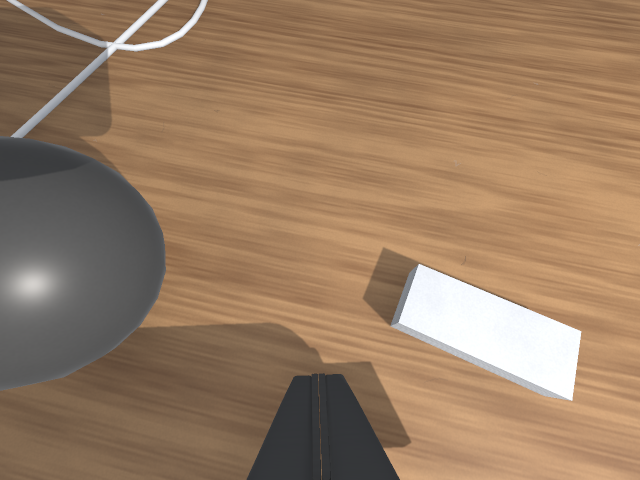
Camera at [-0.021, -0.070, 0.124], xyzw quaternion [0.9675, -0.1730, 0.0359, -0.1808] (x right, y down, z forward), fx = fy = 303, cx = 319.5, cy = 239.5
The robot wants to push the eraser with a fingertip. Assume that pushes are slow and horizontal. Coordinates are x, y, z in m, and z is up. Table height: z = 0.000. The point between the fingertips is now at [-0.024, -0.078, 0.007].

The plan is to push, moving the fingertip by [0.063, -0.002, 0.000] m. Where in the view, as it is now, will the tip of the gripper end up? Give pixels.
[477, 323]

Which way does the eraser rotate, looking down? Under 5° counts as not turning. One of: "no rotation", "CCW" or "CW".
CW
